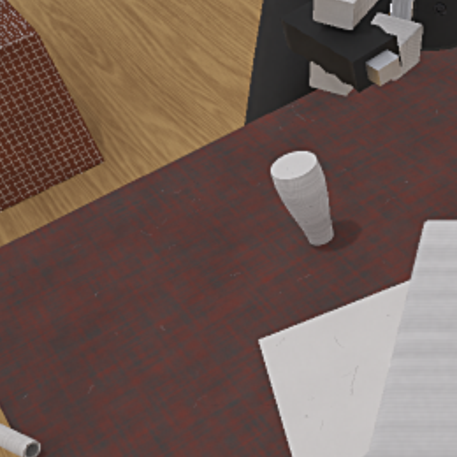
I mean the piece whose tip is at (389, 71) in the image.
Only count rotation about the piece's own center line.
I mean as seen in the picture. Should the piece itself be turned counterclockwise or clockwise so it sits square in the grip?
Clockwise
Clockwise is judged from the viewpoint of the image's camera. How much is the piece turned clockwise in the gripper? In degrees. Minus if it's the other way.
-15.1
